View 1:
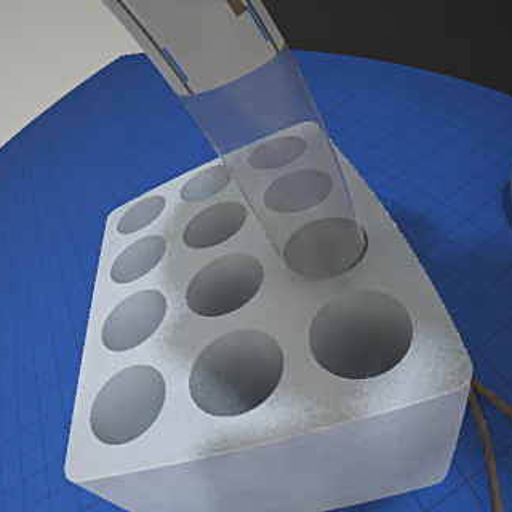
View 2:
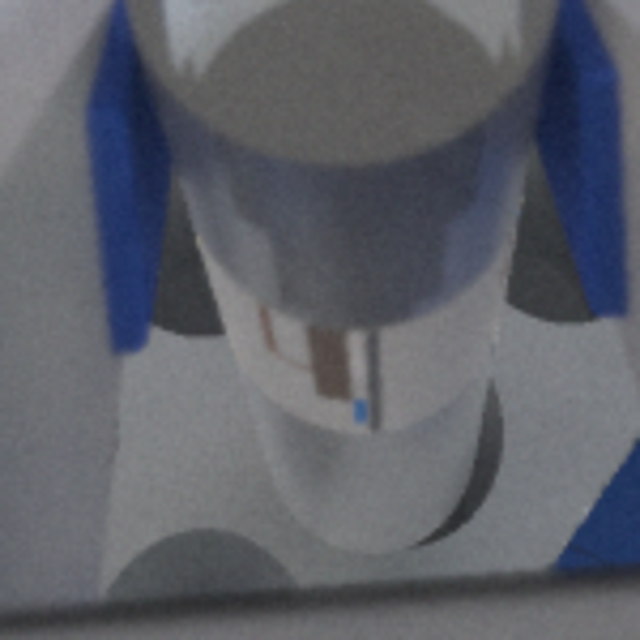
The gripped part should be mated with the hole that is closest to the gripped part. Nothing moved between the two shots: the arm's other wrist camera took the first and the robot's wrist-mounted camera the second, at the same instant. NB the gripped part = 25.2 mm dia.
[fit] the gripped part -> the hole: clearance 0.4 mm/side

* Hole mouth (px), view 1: (325, 245)
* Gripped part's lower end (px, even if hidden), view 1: (321, 248)
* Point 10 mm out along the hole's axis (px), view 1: (315, 218)
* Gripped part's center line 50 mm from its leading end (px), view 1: (244, 90)
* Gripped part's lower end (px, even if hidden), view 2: (369, 430)
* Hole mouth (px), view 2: (395, 422)
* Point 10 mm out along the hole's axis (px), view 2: (400, 399)
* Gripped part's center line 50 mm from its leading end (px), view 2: (361, 297)
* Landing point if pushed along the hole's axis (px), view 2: (369, 434)
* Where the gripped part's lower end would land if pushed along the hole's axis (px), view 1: (323, 253)
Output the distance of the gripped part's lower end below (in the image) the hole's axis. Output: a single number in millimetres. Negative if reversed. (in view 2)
1.3
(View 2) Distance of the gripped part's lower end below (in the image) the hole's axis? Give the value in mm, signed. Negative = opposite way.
1.3
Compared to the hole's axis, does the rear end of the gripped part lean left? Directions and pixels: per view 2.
Yes
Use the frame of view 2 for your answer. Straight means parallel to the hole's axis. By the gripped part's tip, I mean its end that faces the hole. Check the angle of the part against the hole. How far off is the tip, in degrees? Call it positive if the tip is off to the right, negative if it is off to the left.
+3°
